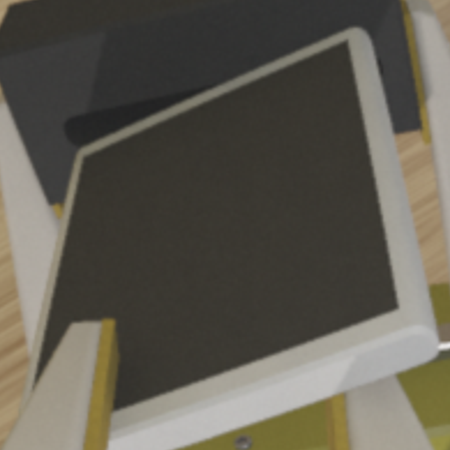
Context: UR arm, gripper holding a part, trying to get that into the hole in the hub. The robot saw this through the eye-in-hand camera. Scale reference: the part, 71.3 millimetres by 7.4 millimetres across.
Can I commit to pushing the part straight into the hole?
Not yet. Twist the part 13° clockwise, as seen from its back end. Then slide it straight in.
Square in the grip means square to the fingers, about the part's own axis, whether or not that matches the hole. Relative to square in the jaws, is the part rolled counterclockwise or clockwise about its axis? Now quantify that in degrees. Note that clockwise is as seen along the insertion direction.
Counterclockwise, 26°
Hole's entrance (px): (220, 100)
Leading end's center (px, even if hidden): (218, 101)
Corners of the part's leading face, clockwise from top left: (78, 151), (357, 27), (368, 49), (91, 170)
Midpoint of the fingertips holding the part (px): (219, 338)
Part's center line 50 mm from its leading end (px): (214, 237)
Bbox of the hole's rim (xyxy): [63, 54, 382, 145]
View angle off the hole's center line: 29°
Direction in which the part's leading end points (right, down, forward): [0.03, -0.61, 0.79]
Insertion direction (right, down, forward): [0.02, -0.61, 0.79]
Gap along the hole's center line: 0.3 mm
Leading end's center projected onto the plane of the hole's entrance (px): (218, 100)
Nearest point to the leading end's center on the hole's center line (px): (220, 100)
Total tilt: 0°
